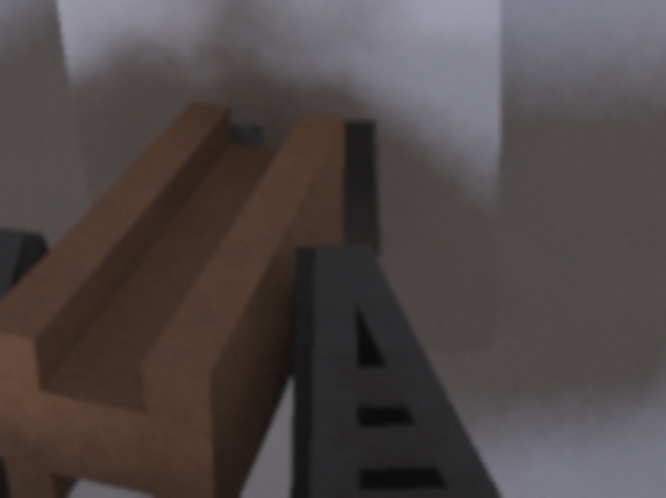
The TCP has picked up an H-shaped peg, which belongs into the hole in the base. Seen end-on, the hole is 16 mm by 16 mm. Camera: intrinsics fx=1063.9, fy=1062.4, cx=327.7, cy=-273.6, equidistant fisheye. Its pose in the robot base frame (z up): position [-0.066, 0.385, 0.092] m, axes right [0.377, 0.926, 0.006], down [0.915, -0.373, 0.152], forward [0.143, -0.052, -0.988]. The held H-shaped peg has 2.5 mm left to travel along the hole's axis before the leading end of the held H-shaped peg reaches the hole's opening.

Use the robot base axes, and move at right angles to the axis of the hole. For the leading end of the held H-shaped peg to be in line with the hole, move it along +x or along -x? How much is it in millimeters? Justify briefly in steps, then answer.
Move right ≈ 2.6 mm, along [0.44, 0.90, 0.00]
Move farther from the camera ≈ 3.1 mm, along [0.90, -0.44, 0.00]
x: 2.6 × 0.44 + 3.1 × 0.9 = 3.9 mm
Answer: +x, 3.9 mm
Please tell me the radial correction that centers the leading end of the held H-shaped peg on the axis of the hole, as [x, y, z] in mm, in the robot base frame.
[3.9, 0.9, 0.0]
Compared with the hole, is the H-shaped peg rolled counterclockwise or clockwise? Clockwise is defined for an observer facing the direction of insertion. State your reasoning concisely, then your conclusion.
Across its tip, its midline runs from [192, 171] to [343, 188]
Matched to the hole, that would run from [192, 174] to [343, 184]
So it's rolled about 3° clockwise
Answer: Clockwise
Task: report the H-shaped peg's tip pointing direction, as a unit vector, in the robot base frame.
[0.20, 0.14, -0.97]
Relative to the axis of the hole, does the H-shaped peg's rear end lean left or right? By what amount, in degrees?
Left, 12°
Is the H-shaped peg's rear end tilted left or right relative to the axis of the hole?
Left
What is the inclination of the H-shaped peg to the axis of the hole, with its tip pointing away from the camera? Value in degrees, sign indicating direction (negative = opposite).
7
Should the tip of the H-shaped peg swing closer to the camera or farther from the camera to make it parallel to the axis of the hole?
Closer
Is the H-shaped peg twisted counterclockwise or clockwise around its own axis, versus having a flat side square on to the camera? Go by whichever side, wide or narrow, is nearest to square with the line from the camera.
Counterclockwise
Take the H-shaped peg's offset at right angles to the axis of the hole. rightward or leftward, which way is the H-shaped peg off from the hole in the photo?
leftward
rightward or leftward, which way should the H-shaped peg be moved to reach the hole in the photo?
rightward
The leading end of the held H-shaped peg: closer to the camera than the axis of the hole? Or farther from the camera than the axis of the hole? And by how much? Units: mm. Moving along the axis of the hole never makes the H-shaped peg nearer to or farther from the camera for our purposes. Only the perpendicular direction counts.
Closer, 3.1 mm
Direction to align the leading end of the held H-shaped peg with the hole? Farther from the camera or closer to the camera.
Farther
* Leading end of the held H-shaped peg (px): [266, 180]
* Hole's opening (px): [293, 195]
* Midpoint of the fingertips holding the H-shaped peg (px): [180, 287]
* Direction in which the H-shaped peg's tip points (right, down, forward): [0.20, -0.01, 0.98]
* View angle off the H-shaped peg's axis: 29°
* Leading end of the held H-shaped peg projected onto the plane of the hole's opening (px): [267, 166]
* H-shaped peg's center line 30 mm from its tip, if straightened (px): [246, 412]
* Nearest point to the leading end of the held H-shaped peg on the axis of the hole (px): [293, 209]
